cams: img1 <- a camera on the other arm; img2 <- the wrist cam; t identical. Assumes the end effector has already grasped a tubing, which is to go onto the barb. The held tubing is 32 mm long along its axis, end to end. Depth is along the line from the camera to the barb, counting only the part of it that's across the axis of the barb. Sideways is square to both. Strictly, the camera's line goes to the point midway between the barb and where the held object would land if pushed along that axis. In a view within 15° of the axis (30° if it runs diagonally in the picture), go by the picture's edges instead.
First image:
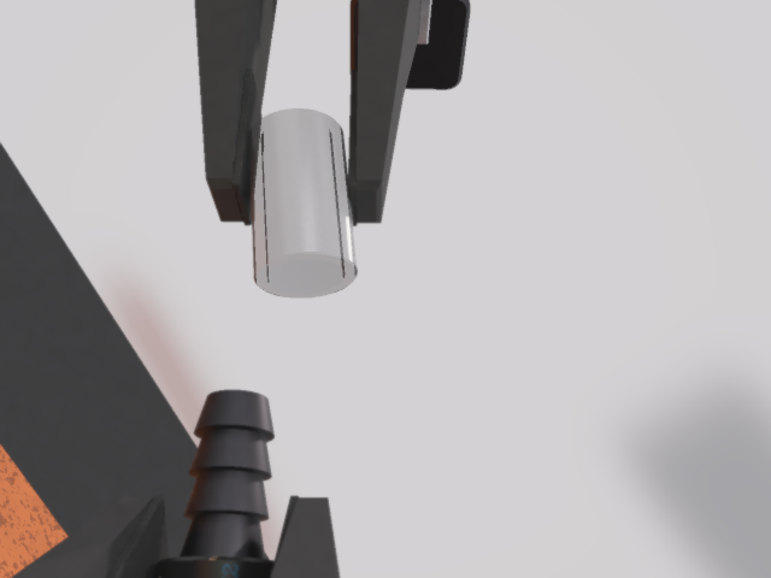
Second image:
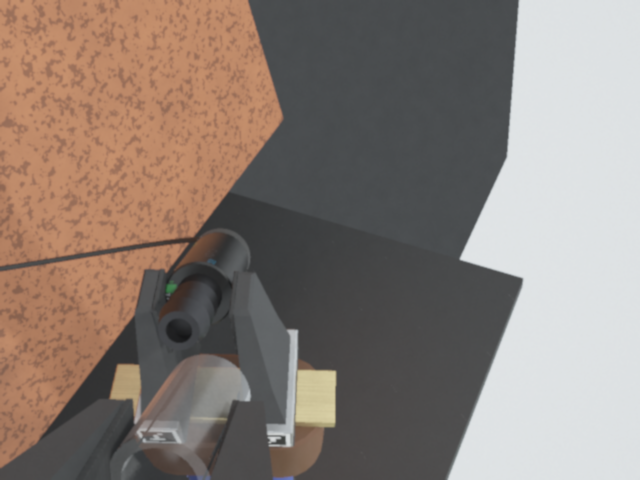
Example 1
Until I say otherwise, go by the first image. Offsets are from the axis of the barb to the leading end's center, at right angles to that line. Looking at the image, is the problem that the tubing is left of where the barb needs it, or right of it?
It's right of it.

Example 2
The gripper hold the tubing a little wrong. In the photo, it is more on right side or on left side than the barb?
Right side

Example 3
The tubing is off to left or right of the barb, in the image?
Right

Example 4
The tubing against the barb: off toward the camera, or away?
toward the camera

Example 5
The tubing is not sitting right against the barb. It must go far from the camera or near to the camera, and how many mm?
Far from the camera, by 7.6 mm.

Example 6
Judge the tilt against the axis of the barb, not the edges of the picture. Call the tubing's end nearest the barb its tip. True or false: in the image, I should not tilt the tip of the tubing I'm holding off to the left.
False
